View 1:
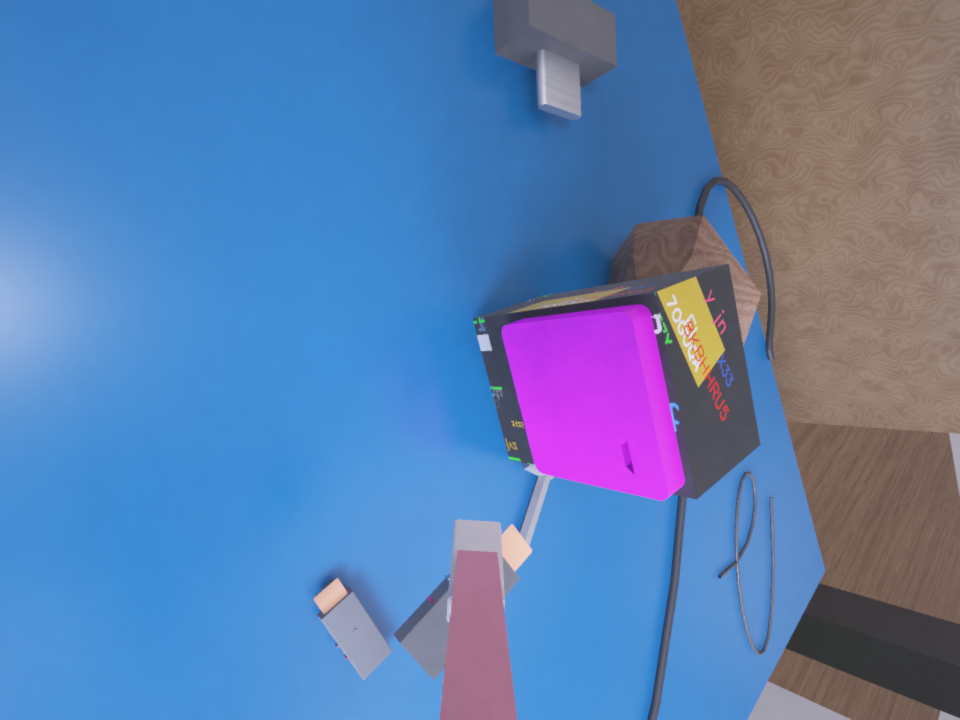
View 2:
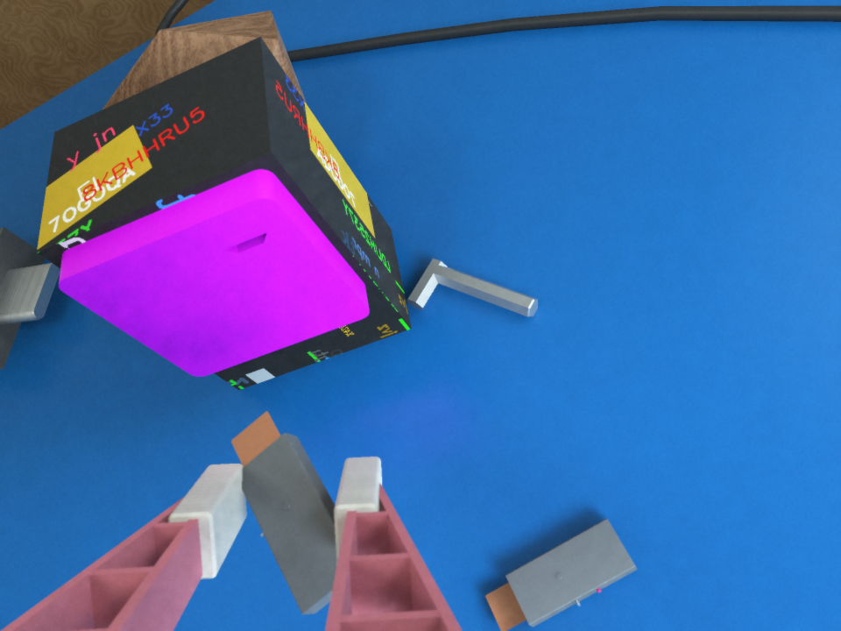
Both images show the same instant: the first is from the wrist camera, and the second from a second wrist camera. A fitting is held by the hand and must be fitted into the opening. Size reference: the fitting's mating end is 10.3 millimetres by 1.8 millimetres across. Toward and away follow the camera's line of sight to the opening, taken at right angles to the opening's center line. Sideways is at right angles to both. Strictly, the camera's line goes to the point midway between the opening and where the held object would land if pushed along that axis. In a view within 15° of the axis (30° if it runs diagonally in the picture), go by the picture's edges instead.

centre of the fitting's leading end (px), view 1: (520, 536)
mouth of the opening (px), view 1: (627, 456)
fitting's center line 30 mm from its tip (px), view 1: (439, 627)
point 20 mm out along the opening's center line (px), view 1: (587, 482)
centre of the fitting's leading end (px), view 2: (251, 426)
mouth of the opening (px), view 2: (247, 244)
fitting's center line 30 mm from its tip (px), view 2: (315, 550)
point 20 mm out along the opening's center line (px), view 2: (251, 310)
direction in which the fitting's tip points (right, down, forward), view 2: [-0.52, -0.70, 0.49]
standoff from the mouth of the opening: 51 mm
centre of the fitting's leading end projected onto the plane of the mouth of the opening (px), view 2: (241, 238)
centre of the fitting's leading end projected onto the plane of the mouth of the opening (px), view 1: (635, 458)

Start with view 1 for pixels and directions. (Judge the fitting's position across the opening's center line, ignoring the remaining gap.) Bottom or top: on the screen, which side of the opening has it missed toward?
bottom

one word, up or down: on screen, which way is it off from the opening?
down

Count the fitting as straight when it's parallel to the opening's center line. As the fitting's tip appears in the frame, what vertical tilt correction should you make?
Tip tilted down

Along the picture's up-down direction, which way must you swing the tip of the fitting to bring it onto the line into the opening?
Downward

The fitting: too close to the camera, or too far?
Too close

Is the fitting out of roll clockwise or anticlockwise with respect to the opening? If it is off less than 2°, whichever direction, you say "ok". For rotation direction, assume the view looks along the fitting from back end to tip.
anticlockwise

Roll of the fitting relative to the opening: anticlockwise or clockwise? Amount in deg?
anticlockwise, 5°

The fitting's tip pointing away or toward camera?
toward

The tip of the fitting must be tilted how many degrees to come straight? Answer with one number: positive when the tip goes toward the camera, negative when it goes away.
-16°
